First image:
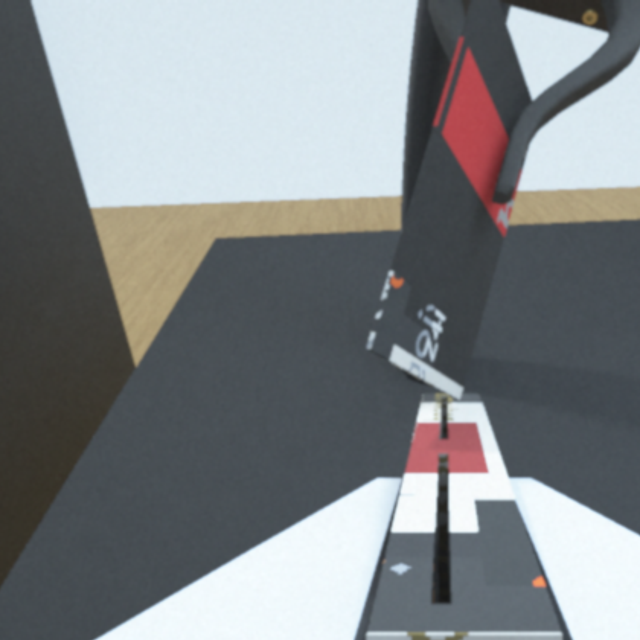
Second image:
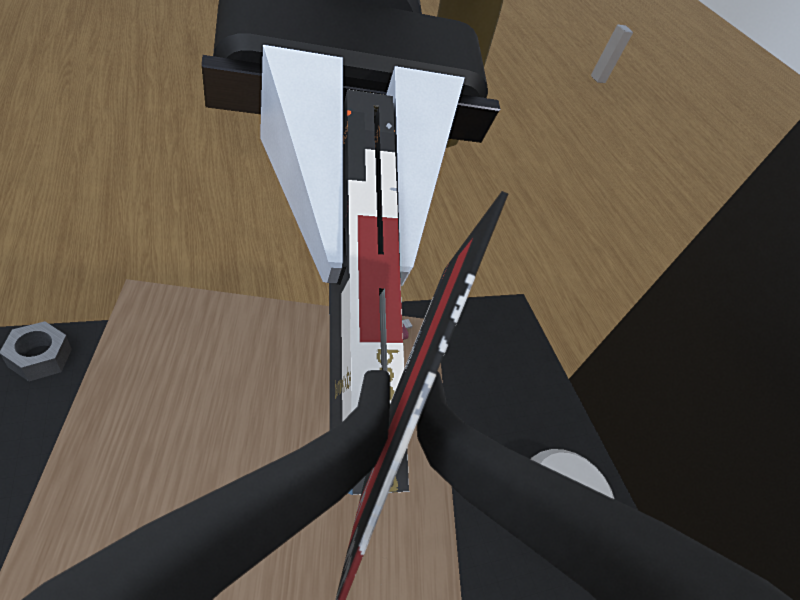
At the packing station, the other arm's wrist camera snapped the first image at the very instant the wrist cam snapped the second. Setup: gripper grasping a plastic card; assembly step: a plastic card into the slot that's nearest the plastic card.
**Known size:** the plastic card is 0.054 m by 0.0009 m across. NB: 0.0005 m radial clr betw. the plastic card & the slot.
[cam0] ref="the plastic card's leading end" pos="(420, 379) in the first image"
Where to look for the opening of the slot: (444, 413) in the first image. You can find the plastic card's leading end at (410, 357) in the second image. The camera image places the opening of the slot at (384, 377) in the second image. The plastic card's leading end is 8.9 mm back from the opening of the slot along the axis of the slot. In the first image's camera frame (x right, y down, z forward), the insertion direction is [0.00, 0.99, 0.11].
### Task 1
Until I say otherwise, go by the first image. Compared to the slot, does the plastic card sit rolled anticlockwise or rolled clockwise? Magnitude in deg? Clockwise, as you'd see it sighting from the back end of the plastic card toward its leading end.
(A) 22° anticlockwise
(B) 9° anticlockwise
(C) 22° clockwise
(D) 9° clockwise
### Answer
C

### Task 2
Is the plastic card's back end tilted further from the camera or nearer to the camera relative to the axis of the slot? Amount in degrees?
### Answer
further, 14°

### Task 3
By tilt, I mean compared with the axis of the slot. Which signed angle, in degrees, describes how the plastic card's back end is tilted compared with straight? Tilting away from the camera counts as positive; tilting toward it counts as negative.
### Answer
+14°

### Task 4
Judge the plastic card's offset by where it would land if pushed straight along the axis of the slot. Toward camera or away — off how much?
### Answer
4.0 mm toward the camera.

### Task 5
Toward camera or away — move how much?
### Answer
4.0 mm away from the camera.

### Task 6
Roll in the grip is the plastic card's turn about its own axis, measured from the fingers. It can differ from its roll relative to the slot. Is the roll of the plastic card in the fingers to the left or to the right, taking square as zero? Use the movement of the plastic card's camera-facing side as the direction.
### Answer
left

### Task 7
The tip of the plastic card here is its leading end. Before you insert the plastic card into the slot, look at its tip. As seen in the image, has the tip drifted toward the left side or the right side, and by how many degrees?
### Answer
The left side, 16 degrees

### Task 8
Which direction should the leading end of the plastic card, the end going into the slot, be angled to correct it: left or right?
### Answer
right

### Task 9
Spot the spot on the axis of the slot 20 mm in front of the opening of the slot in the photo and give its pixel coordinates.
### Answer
(444, 330)

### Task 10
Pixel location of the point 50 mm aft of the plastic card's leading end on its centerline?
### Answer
(477, 181)

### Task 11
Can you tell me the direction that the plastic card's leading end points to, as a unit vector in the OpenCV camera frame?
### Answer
[-0.27, 0.95, -0.14]

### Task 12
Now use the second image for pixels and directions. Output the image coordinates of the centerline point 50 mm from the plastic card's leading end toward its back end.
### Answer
(414, 373)

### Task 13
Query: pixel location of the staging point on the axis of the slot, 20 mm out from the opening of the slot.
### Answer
(402, 365)

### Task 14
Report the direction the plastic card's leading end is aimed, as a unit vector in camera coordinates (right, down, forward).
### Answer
[0.01, 0.04, 1.00]

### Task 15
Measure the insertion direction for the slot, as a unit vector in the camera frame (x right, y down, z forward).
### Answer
[-0.26, 0.28, 0.92]

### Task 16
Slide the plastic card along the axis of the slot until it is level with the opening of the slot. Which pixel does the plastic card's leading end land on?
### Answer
(401, 363)

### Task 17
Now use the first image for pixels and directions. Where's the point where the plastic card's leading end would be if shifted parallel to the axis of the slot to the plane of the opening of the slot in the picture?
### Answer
(421, 417)
